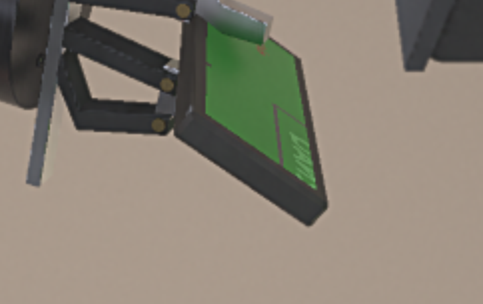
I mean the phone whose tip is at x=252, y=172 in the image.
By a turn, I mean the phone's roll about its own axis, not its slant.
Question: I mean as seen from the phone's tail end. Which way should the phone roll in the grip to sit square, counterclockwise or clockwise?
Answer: Clockwise

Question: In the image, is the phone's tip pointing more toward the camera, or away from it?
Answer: Toward

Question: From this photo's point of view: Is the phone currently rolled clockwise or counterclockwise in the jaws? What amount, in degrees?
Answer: Clockwise, 24°

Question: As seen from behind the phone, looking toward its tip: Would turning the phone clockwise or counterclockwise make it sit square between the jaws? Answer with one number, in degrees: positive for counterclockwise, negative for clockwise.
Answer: -24

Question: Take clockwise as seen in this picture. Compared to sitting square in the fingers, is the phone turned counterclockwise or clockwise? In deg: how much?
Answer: Clockwise, 24°
